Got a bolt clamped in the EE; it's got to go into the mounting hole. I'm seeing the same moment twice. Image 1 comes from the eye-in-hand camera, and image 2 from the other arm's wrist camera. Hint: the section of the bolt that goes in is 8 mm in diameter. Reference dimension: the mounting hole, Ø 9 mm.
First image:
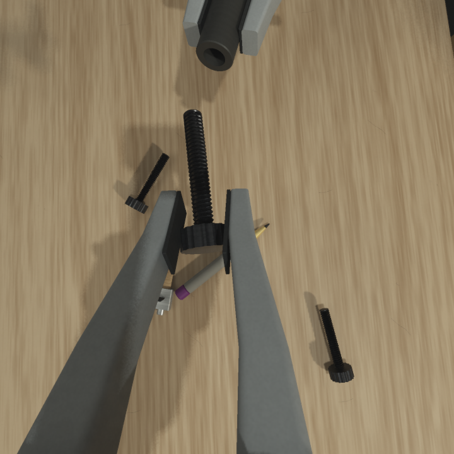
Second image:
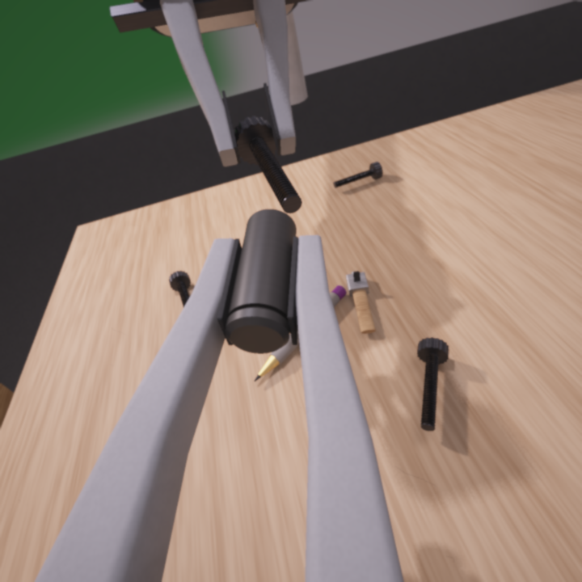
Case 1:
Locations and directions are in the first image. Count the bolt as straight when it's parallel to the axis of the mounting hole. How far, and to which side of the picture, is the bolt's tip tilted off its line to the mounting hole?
20° to the left
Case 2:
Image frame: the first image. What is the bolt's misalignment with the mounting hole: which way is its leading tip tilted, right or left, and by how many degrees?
Left, 20 degrees
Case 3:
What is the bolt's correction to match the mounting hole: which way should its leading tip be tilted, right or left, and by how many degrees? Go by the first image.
Right, 20 degrees
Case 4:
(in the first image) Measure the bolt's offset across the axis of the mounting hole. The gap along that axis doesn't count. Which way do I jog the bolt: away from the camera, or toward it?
toward
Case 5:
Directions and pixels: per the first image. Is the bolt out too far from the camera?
Yes
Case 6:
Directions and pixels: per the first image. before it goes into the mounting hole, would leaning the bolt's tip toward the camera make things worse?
no
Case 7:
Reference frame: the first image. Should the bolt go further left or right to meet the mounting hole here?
right
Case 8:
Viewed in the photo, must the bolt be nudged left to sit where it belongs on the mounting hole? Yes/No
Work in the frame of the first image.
No
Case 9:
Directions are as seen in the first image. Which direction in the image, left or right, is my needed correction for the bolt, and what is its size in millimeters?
Right, 1.4 mm
